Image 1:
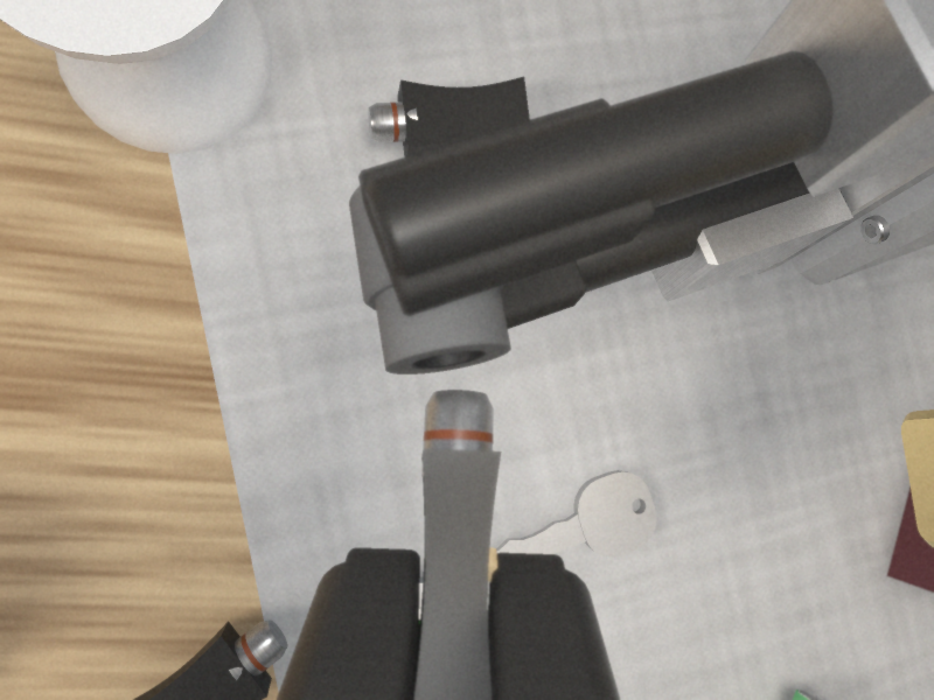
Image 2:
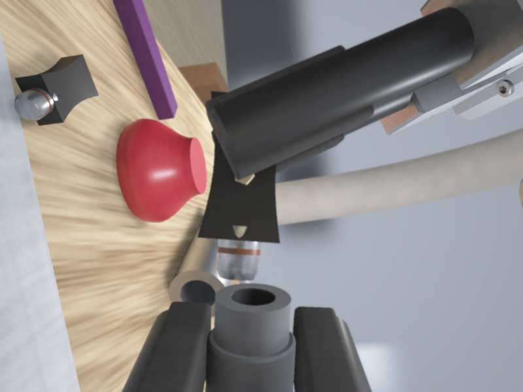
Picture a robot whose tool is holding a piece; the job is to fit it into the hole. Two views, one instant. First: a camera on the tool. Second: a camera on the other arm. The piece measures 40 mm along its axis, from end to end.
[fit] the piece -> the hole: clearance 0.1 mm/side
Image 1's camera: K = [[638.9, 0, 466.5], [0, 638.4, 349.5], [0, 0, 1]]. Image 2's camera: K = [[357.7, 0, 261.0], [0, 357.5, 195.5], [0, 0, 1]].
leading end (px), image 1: [459, 394]
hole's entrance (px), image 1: [448, 360]
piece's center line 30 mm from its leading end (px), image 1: [451, 628]
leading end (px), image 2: [236, 278]
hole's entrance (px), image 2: [253, 296]
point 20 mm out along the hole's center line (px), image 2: [257, 207]
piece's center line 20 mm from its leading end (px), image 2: [243, 187]
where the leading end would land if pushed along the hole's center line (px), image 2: [236, 297]
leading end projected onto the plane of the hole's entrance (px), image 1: [454, 363]
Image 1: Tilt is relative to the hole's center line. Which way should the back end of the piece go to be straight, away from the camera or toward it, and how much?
Away from the camera, 3 degrees.
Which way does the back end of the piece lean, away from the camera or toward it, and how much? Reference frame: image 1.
Toward the camera, 3 degrees.
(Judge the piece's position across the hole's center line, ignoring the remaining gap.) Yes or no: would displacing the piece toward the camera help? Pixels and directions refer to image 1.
Yes
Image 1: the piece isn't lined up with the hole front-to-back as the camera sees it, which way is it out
back, away from the camera
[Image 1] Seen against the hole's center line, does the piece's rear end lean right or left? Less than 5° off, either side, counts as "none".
left
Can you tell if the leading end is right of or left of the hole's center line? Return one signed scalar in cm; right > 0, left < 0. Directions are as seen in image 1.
0.07
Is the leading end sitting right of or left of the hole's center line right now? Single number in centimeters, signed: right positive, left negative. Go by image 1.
0.07
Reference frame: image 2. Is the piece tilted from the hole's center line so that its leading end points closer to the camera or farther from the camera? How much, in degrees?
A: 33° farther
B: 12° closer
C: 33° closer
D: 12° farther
B
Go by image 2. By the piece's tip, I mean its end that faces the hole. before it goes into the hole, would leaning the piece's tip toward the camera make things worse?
yes
